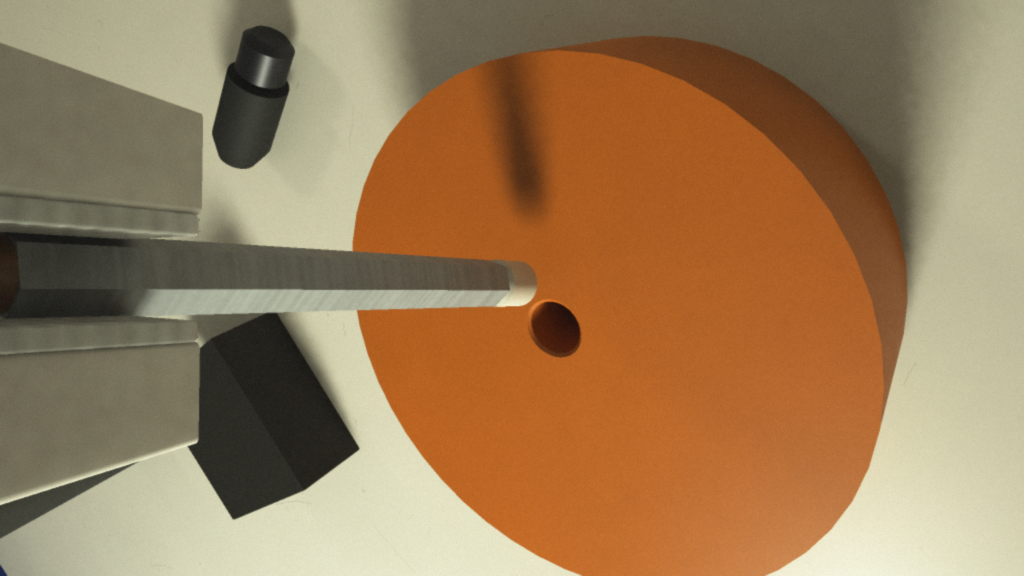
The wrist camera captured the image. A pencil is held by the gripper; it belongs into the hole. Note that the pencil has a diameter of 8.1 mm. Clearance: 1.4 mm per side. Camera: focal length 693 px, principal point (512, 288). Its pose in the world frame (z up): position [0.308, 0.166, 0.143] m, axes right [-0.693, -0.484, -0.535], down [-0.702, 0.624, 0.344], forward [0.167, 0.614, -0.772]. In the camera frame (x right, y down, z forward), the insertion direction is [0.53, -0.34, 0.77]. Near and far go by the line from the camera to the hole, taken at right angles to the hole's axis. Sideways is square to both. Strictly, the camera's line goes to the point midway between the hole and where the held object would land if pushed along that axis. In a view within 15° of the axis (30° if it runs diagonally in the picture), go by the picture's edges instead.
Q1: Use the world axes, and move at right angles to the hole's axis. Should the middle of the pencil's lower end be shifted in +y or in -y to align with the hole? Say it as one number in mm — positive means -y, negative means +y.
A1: -7.6

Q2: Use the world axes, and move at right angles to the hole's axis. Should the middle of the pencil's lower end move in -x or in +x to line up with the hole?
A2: -x

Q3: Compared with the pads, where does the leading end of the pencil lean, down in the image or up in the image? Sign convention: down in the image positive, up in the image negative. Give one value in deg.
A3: 0

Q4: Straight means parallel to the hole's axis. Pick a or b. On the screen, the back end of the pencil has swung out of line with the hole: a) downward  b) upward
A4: b

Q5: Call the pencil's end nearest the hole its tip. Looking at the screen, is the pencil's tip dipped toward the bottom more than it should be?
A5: Yes

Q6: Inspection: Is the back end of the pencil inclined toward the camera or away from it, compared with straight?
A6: The back end is inclined 11° toward the camera.

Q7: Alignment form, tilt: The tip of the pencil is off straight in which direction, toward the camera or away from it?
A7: The tip is off straight by 11° away from the camera.

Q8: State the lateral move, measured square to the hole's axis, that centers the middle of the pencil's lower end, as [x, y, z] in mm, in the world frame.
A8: [-9.1, 7.6, 0.0]

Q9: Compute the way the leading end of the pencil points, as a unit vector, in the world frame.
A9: [-0.26, 0.23, -0.94]

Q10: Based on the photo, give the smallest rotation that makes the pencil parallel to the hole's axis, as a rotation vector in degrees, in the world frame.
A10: [-14, -15, 0]
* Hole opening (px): (553, 328)
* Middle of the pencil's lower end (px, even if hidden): (521, 283)
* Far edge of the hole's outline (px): (535, 340)
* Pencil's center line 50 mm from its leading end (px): (294, 279)
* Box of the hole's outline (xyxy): [529, 302, 578, 354]
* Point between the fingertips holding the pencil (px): (131, 277)
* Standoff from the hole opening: 7.0 mm
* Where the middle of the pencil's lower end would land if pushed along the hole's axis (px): (540, 270)
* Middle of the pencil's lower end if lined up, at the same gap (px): (535, 343)
